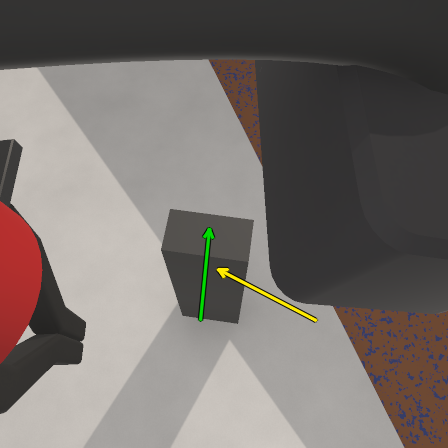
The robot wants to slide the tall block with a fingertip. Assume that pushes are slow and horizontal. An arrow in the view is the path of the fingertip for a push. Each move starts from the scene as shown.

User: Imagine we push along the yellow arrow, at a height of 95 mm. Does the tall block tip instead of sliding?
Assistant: Yes.

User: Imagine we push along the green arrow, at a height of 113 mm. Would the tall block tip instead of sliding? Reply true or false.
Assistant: true
